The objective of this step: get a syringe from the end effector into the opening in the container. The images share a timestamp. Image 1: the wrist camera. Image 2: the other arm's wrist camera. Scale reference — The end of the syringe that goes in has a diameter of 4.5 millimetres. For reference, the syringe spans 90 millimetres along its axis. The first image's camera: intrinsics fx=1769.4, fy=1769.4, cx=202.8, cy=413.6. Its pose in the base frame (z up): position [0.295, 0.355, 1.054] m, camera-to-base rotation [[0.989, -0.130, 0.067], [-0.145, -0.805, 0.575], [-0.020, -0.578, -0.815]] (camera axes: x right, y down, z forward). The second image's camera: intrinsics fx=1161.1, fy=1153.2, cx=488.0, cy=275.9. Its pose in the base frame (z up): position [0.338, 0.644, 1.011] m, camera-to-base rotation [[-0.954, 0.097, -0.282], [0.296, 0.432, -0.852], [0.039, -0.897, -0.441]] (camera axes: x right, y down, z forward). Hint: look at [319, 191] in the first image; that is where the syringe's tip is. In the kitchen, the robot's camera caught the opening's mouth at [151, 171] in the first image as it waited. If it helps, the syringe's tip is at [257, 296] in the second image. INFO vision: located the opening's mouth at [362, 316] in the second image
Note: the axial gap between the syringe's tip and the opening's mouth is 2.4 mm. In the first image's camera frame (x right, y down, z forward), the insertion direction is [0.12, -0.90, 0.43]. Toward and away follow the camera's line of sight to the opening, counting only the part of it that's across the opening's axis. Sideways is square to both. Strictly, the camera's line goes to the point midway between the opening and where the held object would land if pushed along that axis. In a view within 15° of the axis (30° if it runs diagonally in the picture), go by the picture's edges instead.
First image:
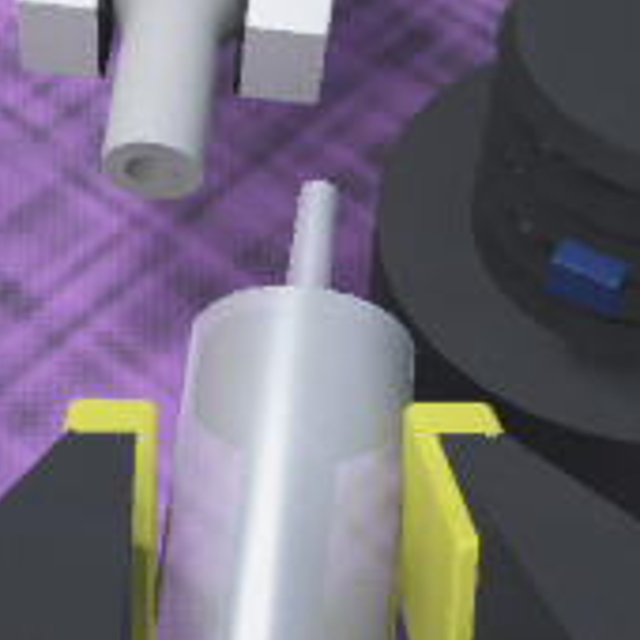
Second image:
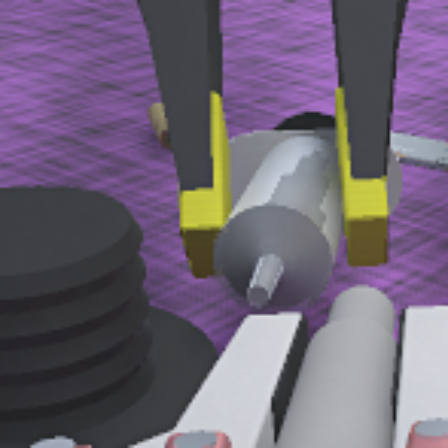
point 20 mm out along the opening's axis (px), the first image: [125, 344]
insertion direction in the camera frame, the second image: [0.04, 0.29, -0.96]
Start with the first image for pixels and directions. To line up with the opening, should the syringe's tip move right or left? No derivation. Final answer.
left
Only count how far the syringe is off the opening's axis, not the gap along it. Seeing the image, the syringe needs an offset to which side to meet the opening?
The left
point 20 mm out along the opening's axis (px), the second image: [370, 281]
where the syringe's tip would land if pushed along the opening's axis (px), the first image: [321, 171]
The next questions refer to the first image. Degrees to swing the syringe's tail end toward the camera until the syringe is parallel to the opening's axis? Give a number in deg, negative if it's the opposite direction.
-3
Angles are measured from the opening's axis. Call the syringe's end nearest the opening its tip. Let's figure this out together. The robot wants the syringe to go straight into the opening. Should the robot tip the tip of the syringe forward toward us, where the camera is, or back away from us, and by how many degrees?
Forward toward us, 3 degrees.
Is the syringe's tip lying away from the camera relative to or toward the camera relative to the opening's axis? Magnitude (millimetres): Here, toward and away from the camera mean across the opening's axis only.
4.0 mm toward
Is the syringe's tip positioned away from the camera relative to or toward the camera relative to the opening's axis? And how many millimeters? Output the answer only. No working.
4.0 mm toward
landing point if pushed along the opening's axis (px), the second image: [255, 300]
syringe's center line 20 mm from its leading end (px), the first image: [300, 365]
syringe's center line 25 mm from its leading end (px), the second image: [278, 249]
